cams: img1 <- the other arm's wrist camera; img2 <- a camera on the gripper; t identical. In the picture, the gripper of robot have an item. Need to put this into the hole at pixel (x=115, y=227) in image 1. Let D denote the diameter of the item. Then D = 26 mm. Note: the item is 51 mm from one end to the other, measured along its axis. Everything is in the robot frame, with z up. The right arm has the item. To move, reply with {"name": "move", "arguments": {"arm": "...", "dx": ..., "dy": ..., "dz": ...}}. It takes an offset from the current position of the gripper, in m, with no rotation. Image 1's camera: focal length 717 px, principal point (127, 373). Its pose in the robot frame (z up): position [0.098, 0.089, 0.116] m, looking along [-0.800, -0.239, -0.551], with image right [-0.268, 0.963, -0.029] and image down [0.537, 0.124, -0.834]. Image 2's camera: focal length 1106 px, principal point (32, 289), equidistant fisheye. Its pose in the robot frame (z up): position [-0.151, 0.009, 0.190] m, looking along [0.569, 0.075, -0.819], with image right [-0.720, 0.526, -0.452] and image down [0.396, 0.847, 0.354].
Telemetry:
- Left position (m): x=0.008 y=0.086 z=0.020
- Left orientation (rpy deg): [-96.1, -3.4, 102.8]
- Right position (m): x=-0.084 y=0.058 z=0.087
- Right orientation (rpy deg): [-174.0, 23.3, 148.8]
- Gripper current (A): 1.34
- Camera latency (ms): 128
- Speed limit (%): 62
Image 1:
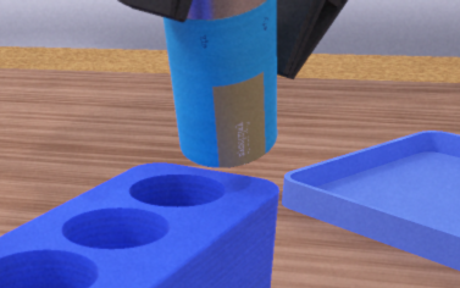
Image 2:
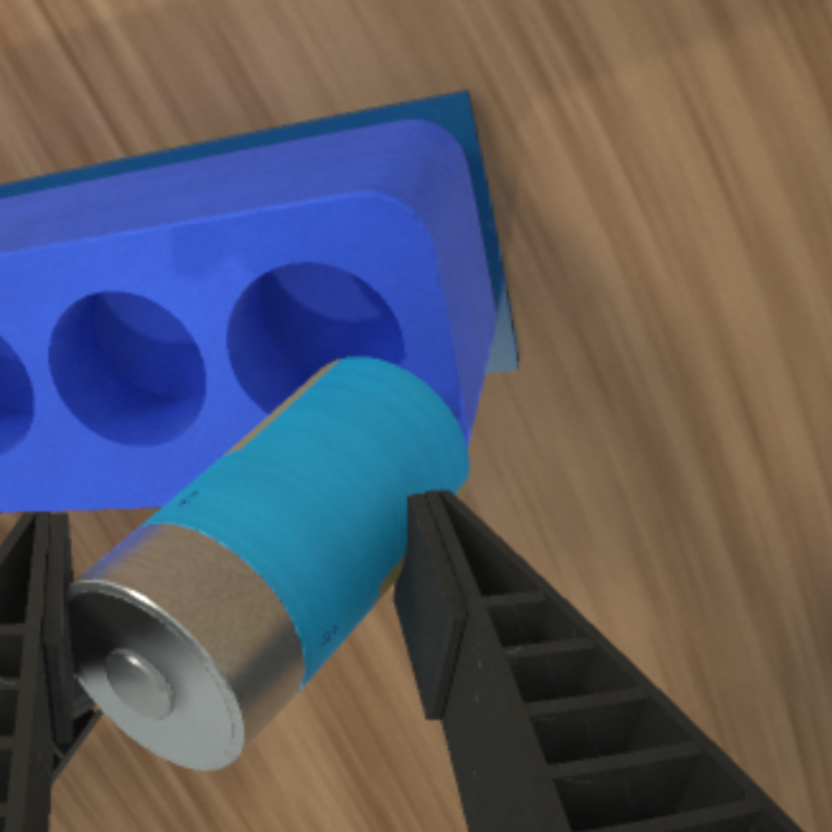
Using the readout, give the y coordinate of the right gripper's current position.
0.058
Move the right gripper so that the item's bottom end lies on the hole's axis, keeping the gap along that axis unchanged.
{"name": "move", "arguments": {"arm": "right", "dx": 0.037, "dy": -0.021, "dz": 0.000}}
